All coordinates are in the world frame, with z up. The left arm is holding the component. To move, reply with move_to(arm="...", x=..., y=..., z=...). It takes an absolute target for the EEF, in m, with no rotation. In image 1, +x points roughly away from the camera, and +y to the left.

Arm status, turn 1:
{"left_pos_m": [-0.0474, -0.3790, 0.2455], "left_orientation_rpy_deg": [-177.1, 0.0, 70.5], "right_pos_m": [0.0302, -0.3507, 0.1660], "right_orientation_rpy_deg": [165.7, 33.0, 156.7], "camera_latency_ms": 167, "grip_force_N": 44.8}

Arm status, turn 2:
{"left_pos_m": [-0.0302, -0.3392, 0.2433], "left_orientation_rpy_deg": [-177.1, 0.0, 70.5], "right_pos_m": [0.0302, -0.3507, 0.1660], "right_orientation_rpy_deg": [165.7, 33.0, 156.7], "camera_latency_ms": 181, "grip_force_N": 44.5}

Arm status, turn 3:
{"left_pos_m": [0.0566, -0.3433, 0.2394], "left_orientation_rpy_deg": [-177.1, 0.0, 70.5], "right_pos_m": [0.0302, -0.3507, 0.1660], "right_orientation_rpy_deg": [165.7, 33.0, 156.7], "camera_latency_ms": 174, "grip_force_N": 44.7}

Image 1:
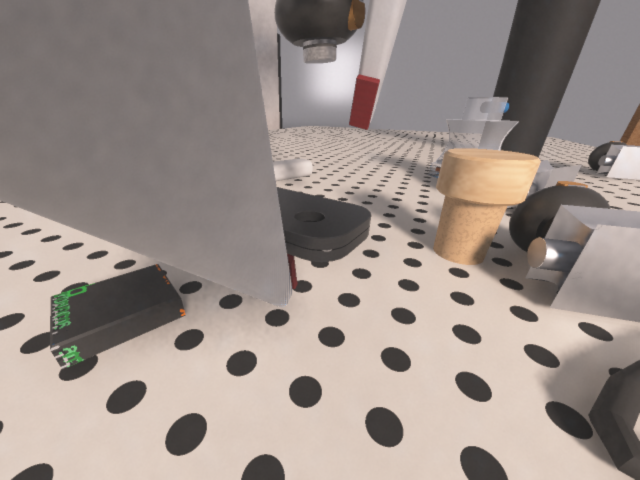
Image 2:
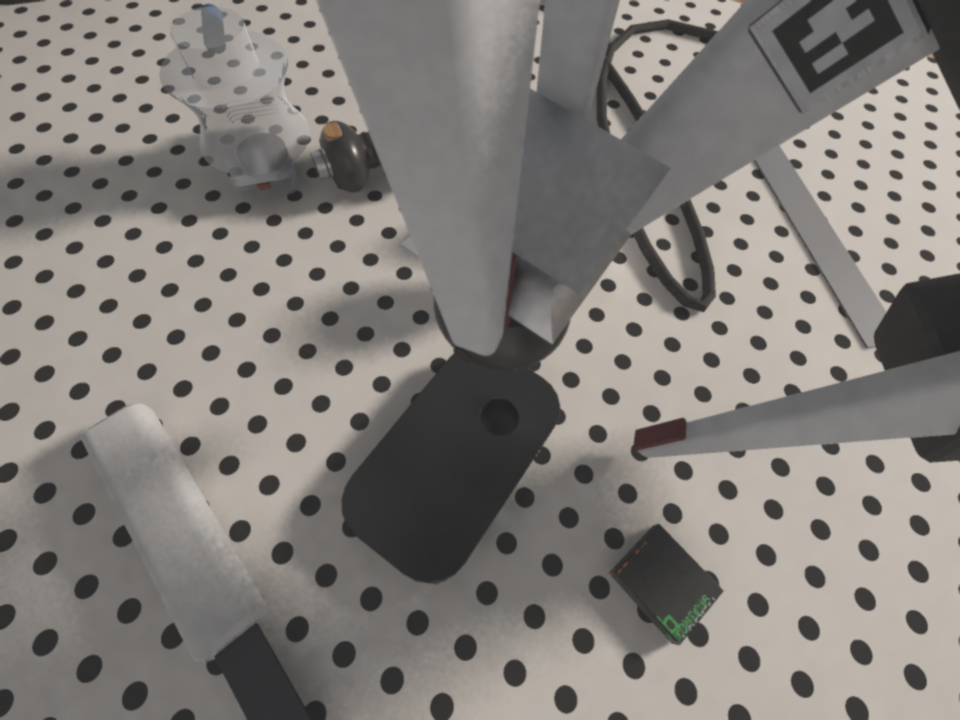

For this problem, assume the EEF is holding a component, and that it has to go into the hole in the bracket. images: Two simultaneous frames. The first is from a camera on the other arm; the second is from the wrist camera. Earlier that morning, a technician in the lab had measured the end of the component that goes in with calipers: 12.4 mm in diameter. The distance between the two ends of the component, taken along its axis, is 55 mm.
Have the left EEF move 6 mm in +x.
move_to(arm="left", x=0.0626, y=-0.3433, z=0.2394)
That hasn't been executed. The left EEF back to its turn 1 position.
move_to(arm="left", x=-0.0474, y=-0.3790, z=0.2455)
